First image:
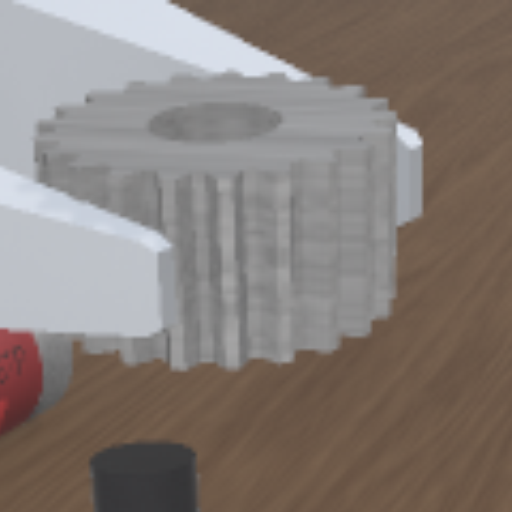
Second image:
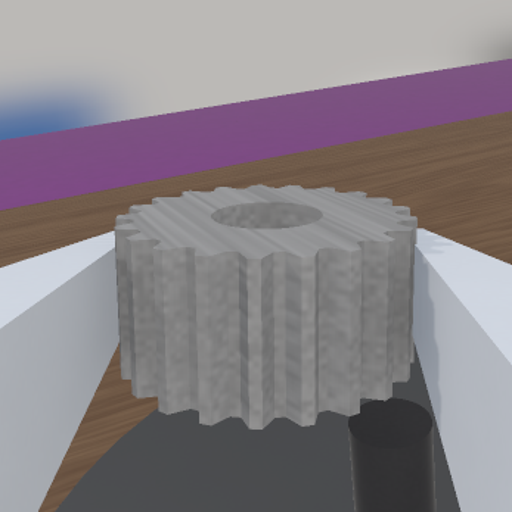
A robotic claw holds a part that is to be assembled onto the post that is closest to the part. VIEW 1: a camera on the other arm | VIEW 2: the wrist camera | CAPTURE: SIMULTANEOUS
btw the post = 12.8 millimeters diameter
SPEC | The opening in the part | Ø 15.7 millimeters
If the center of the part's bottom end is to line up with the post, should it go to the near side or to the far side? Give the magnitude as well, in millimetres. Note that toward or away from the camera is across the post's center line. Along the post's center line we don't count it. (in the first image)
near side, 13.5 mm

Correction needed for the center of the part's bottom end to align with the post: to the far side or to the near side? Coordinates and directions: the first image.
near side

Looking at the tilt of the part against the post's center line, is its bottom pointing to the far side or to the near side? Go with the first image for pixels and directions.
far side

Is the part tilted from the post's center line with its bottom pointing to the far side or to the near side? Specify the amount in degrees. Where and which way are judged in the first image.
far side, 7 deg

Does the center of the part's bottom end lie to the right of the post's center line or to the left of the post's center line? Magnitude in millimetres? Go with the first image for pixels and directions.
right, 10.8 mm

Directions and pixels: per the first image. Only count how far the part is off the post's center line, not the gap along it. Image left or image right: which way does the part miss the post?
Image right

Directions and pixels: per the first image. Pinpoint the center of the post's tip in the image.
(142, 457)

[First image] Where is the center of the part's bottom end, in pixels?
(222, 303)

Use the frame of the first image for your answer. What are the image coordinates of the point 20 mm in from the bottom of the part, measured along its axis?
(214, 130)

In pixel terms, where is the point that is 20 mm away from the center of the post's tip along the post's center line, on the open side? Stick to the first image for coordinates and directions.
(129, 284)

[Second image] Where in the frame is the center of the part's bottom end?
(268, 354)

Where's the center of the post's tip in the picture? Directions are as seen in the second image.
(390, 422)

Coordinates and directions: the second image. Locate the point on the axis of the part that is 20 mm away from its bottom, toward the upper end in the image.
(267, 220)

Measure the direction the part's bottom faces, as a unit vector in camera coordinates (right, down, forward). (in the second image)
[0.00, 0.99, 0.17]

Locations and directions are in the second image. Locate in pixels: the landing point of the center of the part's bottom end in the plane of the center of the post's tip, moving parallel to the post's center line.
(277, 437)

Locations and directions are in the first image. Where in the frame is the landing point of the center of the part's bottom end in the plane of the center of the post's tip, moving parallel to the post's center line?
(228, 419)

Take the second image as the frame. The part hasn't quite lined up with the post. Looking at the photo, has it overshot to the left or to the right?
It has overshot to the left.
